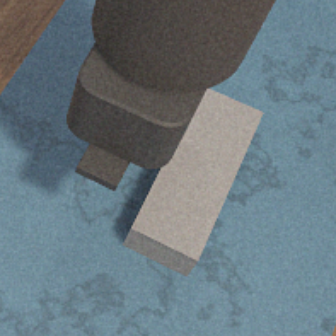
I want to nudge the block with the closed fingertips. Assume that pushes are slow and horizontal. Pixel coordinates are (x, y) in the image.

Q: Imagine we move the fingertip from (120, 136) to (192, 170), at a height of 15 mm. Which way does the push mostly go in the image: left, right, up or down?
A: right

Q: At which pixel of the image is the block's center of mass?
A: (194, 177)

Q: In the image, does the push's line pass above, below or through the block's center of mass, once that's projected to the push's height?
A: Through it

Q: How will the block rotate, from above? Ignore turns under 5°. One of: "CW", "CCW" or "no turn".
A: no turn
